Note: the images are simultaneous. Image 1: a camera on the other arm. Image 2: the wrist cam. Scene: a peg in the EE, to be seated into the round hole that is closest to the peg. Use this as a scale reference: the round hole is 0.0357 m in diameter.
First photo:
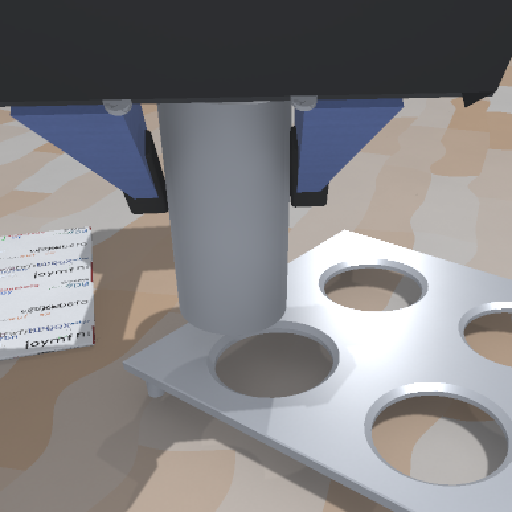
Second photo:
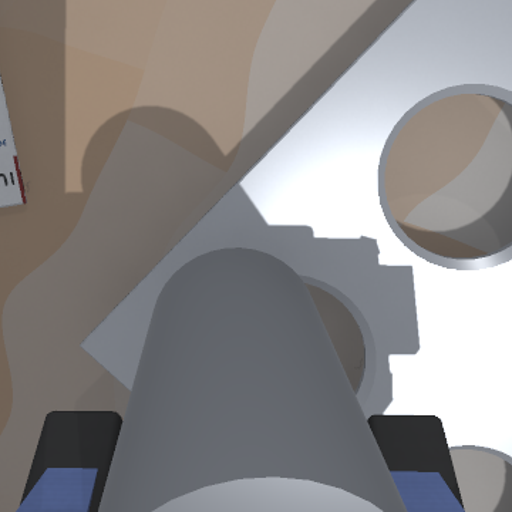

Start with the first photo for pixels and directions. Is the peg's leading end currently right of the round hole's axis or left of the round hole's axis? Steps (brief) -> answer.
Tip at (233, 303), round hole at (274, 356)
Gap along the axis ≈ 11.6 mm
Pushed straight in, it lands at (237, 335)
Its miss has a component of 34.8 px left
Scale that way ≈ 3.28 px/mm
Offset = 34.8 / 3.28 = 10.6 mm
Answer: Left

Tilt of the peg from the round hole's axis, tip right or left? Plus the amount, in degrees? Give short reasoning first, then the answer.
Tip at (233, 303)
50 mm back along its center line: (226, 135)
If it were straight, that would be at (214, 131)
The difference has a component of 12.2 px right
At about 4.05 px/mm, that's 12.2 / 4.05 = 3.0 mm
Its tail end leans asin(3.0 / 50) = 3° that way, so its tip points left
Answer: Left, 3 degrees

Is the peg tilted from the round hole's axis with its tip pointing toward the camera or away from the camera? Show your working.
Tip at (233, 303)
50 mm back along its center line: (226, 135)
If it were straight, that would be at (214, 131)
The difference has a component of 3.3 px toward the camera
At about 1.16 px/mm, that's 3.3 / 1.16 = 2.8 mm
Its tail end leans asin(2.8 / 50) = 3° that way, so its tip points away from the camera
Answer: Away

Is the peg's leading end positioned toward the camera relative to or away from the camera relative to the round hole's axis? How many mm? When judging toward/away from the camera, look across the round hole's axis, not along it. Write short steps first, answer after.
The first photo: tip at (233, 303), round hole at (274, 356)
The second photo: tip at (234, 327), round hole at (285, 363)
Let g be the gap along the axis, d the offset away from the first photo's camera, and s the offset to the right in the first photo
s ≈ -10.6 mm
In the first photo it looks 16.6 mm out along the axis: 0.82 g + 0.58 d + 0.02 s = 16.6
In the second photo it looks -7.8 mm out along the axis: 0.42 g - 0.9 d + 0.13 s = -7.8
Solving: g = 11.6 mm, d = 12.6 mm
Answer: Away, 12.6 mm
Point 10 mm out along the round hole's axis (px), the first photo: (272, 328)
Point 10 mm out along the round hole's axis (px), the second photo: (288, 385)
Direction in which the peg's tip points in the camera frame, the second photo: [-0.07, -0.16, 0.99]
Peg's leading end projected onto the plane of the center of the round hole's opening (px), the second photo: (236, 306)

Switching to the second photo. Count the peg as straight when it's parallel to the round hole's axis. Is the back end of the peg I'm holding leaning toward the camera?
No.

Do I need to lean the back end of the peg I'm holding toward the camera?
Yes.
